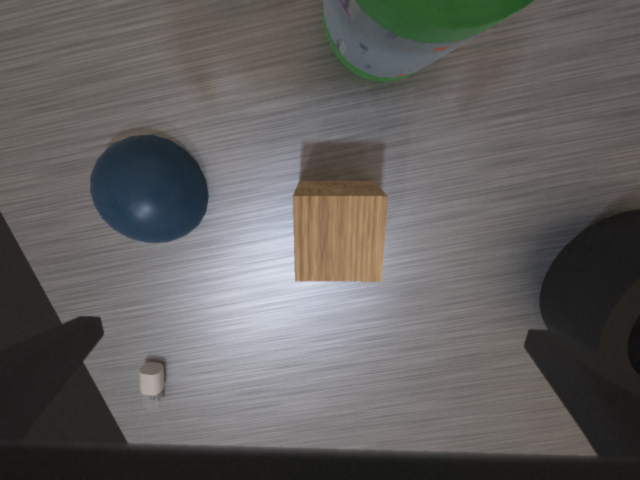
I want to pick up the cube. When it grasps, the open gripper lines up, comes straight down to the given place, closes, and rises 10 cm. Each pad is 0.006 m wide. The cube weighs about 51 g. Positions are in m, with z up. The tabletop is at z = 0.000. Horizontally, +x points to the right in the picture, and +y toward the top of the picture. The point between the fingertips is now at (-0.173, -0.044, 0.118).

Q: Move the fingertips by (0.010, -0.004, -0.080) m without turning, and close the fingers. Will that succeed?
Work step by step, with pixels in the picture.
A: Open fingertips: (229, 236) and (447, 243)
Their height above the table: 0.038 m
Way in: clear.
The fingers overlap it by 0.006 m from their tips.
Width at the pads: 0.043 m
Once gripped, the pads press on it head-on.
Weight: about 51 g
Center of mass: (337, 227), 0.002 m horizontally from the middle of where it's gripped
The pads can hold that.
Answer: Yes

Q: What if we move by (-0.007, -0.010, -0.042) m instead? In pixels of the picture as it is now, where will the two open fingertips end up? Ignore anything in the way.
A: (159, 283) and (437, 291)

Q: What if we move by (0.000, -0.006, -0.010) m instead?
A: (129, 322) and (500, 332)
